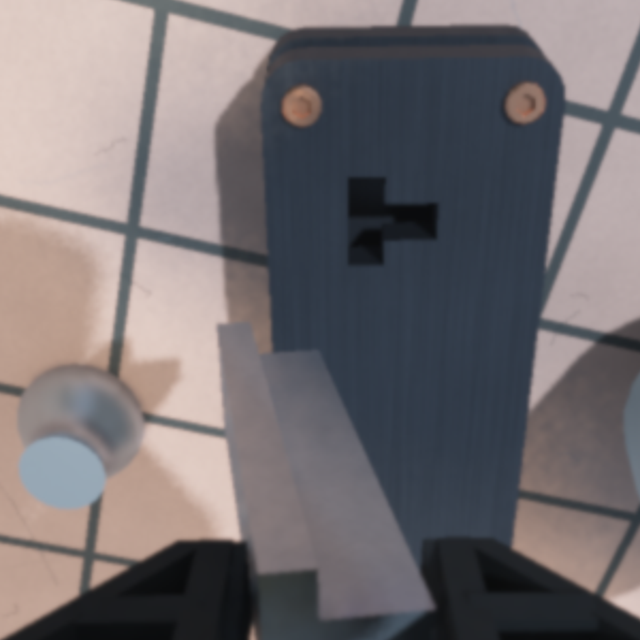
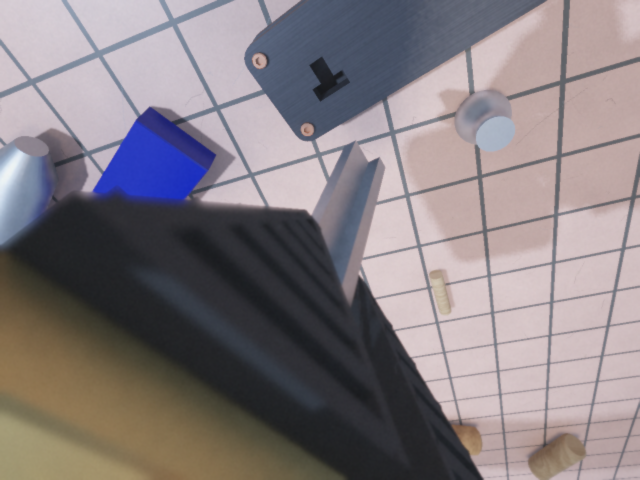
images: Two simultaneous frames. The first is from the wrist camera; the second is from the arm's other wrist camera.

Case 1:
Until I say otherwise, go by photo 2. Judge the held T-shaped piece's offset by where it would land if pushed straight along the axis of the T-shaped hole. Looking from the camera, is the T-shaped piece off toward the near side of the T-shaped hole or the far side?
Far side
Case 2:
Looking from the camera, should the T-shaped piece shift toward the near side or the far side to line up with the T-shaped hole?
Near side
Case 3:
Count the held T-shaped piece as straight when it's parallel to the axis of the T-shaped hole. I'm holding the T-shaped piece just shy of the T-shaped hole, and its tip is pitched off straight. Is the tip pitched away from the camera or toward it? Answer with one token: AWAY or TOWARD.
AWAY
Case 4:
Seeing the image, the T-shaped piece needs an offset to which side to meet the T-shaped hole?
The left
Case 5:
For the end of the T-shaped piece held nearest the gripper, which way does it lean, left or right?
left
